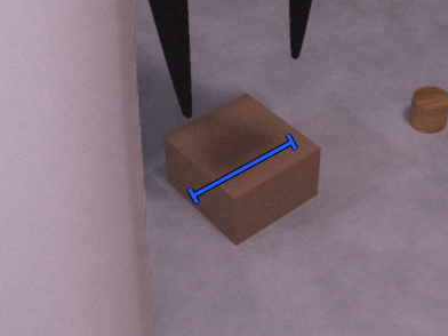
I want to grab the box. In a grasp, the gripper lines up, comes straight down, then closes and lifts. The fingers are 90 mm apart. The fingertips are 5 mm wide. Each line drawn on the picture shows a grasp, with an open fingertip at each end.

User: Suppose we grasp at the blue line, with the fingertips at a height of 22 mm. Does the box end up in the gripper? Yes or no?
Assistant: Yes
